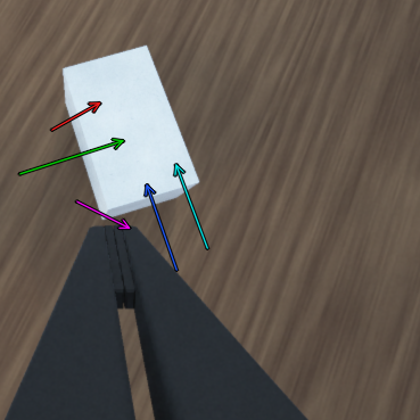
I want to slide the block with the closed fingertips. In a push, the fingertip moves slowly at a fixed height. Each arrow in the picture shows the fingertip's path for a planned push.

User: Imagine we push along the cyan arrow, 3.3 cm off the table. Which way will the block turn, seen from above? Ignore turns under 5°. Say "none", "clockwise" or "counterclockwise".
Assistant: counterclockwise
